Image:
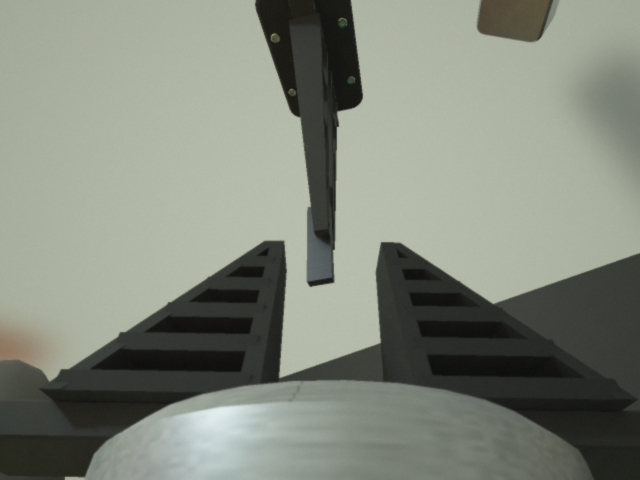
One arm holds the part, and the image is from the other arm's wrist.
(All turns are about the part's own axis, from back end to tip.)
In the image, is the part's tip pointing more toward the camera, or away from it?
toward
